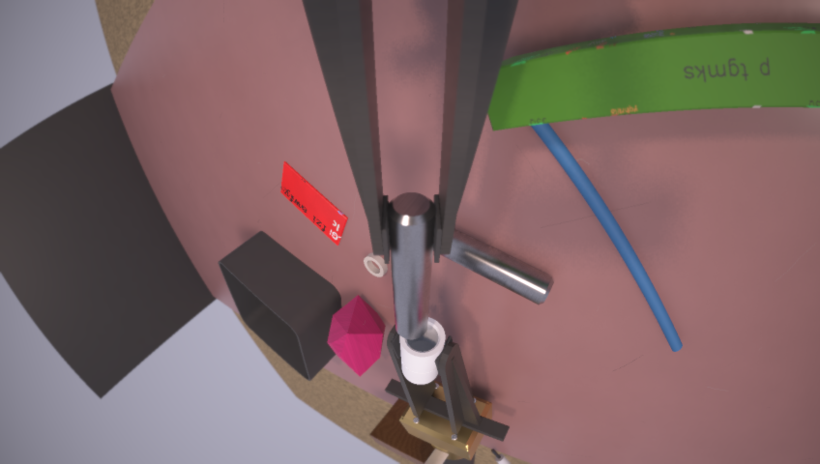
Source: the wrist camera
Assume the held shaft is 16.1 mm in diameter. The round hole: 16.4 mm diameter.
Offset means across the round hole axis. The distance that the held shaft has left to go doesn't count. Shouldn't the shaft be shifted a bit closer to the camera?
Yes
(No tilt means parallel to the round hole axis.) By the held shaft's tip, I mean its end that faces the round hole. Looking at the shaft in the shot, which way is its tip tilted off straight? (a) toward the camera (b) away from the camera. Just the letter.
a
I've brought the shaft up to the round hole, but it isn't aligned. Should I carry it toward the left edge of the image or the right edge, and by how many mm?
The right edge, 6 mm
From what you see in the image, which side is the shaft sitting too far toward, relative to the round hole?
The left
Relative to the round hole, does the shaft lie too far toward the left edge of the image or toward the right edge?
It lies too far toward the left edge.
